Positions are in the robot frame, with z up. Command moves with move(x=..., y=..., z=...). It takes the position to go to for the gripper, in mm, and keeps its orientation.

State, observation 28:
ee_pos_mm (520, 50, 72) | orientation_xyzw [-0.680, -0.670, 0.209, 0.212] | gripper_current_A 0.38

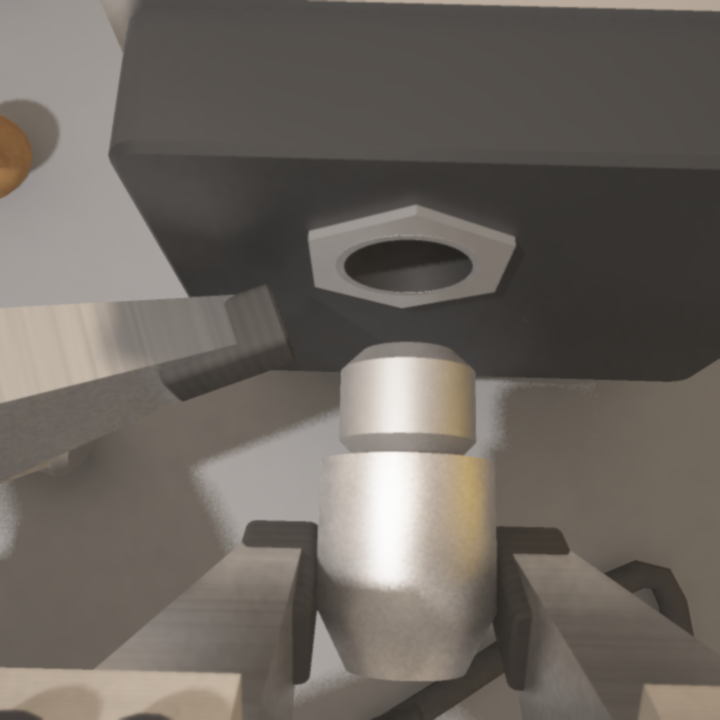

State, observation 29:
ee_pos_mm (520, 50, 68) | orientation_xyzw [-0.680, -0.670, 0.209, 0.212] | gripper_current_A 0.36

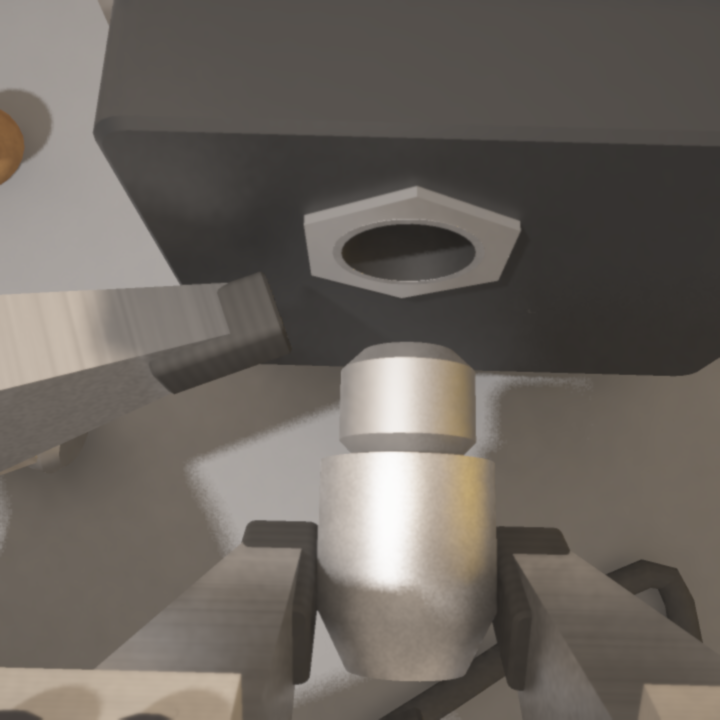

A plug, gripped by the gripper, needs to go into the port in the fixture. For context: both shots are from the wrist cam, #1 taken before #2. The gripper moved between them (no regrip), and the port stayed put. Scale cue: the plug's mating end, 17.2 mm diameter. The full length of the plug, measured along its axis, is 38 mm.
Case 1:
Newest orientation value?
[-0.680, -0.670, 0.209, 0.212]
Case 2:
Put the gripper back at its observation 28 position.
move(x=520, y=50, z=72)
